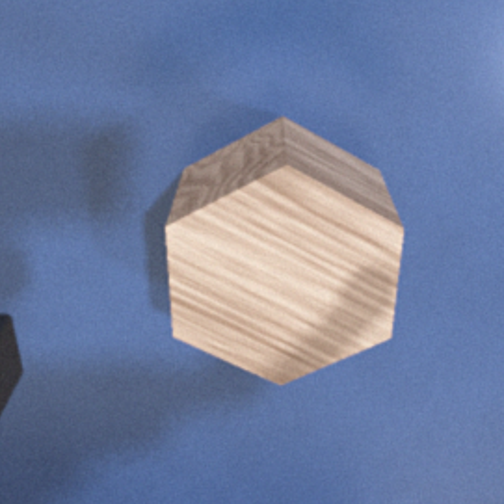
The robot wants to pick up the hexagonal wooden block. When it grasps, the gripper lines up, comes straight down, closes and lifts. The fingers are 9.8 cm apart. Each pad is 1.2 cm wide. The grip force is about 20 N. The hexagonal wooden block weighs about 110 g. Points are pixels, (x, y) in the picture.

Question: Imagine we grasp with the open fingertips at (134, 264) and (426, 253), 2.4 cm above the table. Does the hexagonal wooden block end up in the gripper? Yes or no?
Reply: Yes
